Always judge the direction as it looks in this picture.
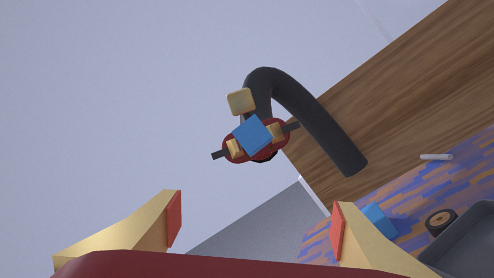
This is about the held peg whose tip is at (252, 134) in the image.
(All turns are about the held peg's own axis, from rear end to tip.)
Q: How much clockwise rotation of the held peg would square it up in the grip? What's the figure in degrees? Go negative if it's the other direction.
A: +17
